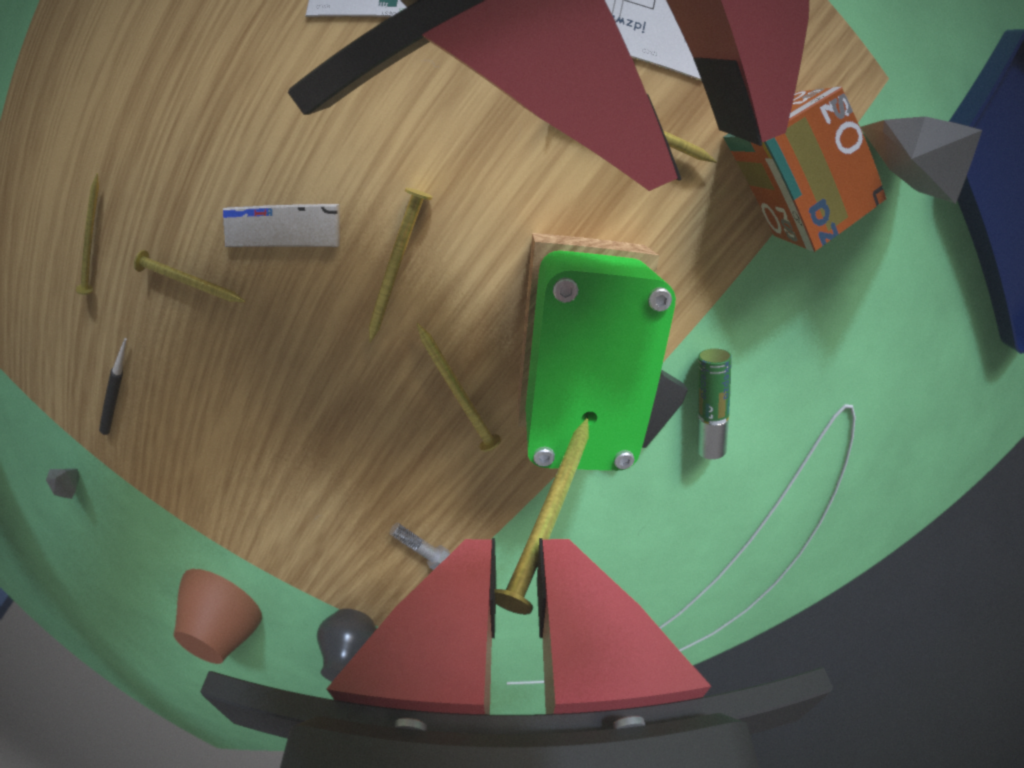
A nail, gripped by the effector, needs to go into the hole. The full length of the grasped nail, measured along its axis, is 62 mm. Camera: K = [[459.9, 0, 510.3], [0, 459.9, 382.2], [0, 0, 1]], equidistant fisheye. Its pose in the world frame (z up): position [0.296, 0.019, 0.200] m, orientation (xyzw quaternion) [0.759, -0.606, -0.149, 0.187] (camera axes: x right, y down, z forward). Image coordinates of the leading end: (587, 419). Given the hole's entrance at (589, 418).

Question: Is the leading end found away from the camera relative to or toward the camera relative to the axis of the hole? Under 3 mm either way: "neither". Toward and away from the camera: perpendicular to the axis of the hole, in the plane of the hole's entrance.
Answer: Toward
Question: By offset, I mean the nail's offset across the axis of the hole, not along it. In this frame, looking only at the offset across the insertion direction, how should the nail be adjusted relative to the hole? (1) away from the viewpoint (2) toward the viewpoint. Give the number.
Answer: 1
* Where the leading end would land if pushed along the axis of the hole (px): (584, 409)
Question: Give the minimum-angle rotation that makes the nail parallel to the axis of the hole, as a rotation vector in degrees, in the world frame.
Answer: [19, 17, 0]
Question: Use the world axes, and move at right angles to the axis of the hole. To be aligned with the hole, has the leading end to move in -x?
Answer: Yes
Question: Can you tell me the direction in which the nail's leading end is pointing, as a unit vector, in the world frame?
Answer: [0.29, -0.32, -0.90]
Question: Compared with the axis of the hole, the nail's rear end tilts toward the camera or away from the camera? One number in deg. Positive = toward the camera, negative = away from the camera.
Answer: -5.9
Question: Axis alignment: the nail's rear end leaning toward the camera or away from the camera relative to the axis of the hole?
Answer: Away
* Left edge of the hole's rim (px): (581, 420)
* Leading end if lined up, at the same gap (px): (592, 428)
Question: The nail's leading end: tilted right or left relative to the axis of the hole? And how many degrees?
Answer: Right, 24.9 degrees
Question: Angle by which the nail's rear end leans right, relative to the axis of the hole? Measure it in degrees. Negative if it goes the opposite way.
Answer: -24.9
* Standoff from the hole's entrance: 0.6 cm
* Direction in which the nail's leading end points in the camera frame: [0.37, -0.61, 0.70]
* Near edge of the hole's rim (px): (587, 411)
